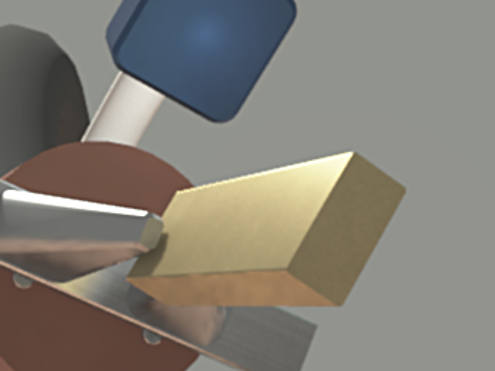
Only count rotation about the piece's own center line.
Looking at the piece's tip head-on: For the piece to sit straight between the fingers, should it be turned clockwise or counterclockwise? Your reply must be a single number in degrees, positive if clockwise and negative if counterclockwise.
-8
